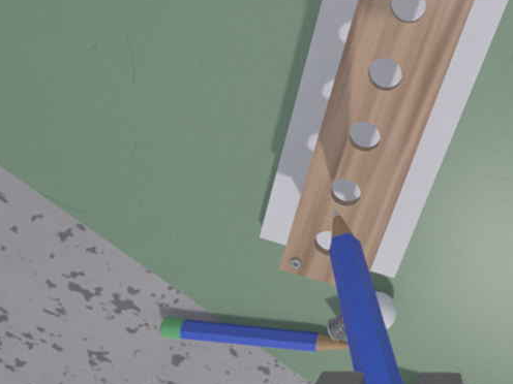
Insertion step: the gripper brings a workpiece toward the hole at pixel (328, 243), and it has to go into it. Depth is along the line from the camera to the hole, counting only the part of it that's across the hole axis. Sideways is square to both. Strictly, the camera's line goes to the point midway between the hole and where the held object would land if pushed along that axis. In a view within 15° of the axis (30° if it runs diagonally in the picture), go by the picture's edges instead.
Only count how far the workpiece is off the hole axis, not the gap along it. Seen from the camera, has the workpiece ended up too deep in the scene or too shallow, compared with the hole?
Too shallow
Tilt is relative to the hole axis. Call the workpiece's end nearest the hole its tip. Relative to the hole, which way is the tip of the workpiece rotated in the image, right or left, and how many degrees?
Left, 16 degrees
